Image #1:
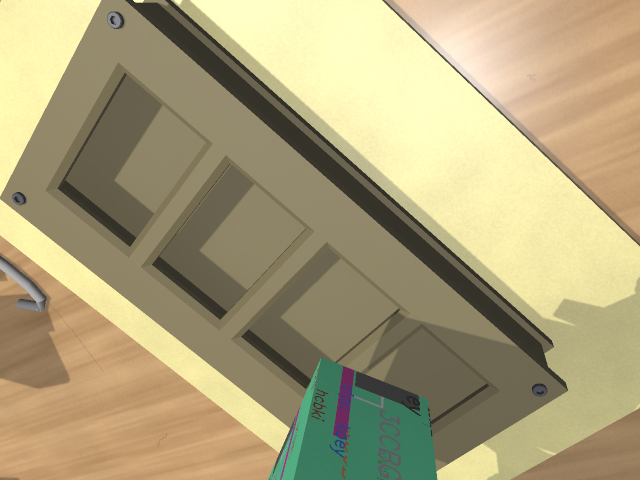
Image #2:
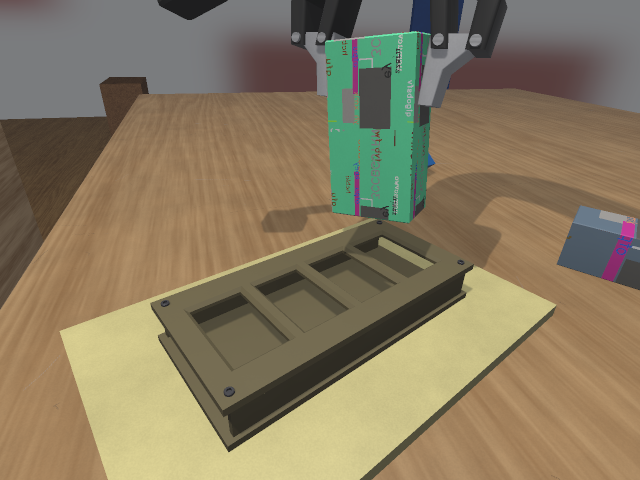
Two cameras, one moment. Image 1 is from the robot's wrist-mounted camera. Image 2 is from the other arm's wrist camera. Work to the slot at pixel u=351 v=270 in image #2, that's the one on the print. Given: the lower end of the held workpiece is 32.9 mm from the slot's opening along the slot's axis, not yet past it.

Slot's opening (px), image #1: (315, 327)
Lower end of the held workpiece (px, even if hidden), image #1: (341, 444)
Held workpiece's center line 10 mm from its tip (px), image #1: (337, 474)
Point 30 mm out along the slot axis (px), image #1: (289, 394)
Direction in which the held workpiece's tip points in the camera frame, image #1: [0.12, -0.33, 0.94]
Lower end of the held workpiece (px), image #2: (378, 210)
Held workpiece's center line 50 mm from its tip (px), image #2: (379, 116)
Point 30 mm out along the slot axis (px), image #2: (355, 223)
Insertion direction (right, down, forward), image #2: [-0.03, 0.88, 0.48]
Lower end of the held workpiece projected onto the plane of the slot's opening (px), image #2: (373, 260)
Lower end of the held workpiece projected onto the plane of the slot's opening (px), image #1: (359, 363)
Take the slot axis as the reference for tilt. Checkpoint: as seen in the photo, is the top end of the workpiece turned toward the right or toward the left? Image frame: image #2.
left
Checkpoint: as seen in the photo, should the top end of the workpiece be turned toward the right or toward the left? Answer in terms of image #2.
right
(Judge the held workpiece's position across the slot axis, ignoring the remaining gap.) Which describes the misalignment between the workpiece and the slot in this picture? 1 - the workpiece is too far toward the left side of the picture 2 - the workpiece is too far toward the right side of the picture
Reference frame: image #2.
2
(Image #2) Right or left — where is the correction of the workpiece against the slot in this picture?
Left
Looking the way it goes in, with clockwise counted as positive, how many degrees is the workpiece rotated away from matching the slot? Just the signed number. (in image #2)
-20
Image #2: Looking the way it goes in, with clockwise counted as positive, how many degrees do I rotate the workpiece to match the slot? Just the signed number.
+20
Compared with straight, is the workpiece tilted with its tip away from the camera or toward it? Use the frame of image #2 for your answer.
It's tilted with its tip toward the camera.
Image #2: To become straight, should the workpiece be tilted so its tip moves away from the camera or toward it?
It should be tilted so its tip moves away from the camera.
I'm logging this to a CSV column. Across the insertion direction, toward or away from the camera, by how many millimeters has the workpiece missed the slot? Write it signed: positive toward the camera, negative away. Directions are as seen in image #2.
-13.3
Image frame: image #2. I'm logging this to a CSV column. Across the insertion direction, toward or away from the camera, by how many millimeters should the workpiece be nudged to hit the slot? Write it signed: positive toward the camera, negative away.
13.3
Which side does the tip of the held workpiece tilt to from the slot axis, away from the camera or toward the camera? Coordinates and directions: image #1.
Away
